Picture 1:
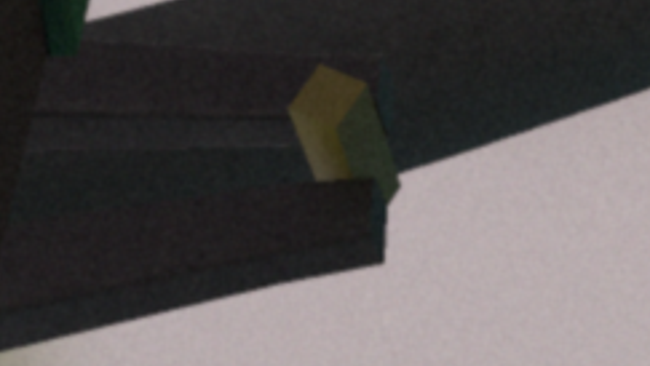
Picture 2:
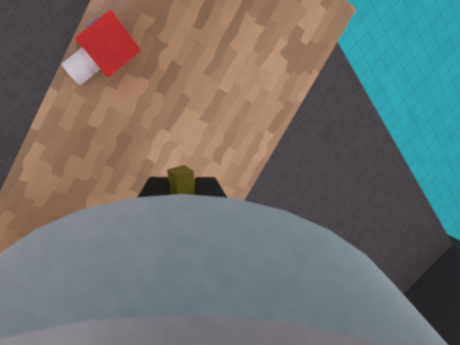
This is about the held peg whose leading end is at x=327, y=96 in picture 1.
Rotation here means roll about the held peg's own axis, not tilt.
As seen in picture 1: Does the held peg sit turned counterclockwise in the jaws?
no
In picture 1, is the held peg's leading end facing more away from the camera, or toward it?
toward
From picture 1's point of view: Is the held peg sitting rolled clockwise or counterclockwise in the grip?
clockwise
